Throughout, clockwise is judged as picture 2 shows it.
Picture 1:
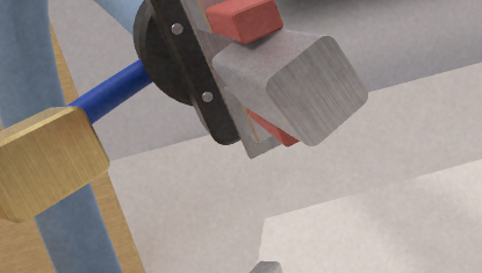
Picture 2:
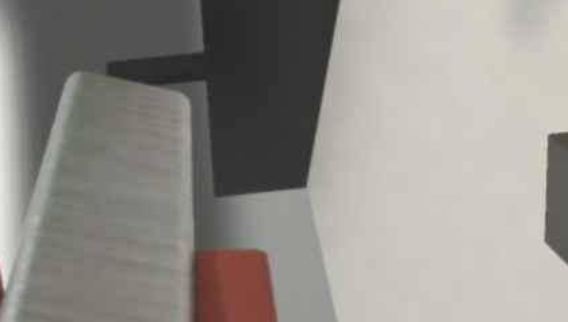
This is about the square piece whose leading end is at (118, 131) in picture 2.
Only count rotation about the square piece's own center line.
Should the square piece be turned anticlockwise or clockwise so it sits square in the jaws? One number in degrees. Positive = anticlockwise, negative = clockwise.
14
